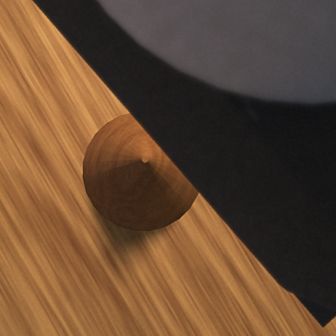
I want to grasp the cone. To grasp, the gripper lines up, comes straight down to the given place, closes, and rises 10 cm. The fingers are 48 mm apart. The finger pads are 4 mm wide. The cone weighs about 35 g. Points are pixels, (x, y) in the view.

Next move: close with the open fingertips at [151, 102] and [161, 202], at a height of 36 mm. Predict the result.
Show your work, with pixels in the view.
Way in: clear.
The fingers overlap it by 10 mm from their tips.
They meet a corner or a slope.
That's too steep for friction to hold.
Answer: It slips out of the fingers as they lift.
